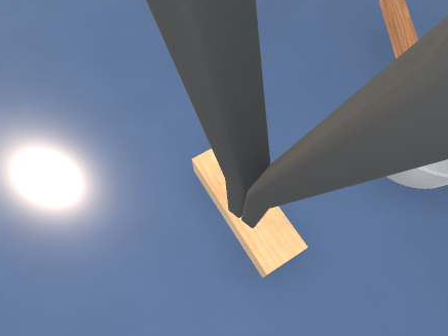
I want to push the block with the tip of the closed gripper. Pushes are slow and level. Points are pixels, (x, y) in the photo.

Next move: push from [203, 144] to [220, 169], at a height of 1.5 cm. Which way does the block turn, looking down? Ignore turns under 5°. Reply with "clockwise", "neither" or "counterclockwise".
neither
